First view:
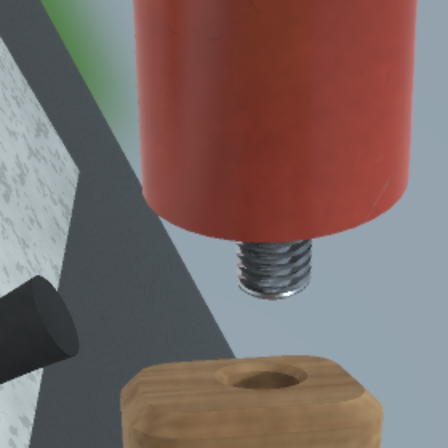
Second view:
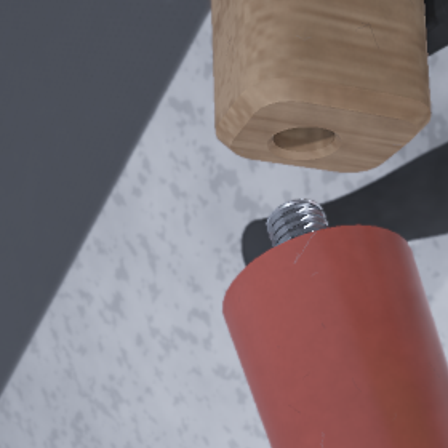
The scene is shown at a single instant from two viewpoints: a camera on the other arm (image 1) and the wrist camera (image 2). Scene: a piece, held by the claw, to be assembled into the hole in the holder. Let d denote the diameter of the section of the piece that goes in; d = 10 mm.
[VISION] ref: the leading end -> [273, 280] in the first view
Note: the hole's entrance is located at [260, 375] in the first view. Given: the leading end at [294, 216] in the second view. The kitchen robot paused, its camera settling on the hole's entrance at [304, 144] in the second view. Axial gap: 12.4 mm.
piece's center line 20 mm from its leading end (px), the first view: [273, 130]
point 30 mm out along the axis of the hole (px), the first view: [264, 138]
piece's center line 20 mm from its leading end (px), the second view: [328, 317]
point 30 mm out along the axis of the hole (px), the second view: [312, 318]
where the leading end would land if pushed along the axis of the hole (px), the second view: [291, 146]
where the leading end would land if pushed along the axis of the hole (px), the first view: [271, 371]
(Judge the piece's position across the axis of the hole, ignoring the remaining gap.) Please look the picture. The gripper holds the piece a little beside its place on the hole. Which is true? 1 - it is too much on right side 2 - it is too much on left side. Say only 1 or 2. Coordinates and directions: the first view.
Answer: 1
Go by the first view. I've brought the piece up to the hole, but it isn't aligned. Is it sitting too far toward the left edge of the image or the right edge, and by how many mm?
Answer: The right edge, 1.5 mm
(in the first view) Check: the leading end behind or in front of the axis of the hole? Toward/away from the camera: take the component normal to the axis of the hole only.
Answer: behind
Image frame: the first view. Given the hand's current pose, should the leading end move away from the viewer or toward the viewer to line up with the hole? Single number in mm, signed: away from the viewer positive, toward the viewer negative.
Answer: -1.8
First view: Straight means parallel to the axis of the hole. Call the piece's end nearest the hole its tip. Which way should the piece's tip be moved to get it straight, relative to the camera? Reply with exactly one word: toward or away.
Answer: toward
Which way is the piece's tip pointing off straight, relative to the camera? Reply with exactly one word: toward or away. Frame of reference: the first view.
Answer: away
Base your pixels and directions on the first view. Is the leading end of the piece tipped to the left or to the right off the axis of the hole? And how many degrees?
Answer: 1° right
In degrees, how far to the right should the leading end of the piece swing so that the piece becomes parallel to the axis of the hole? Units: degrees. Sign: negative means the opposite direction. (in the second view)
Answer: 14
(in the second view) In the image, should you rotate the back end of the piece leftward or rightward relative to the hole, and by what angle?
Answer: Leftward, 14°
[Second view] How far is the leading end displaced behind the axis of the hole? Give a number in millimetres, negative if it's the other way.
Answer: 0.5
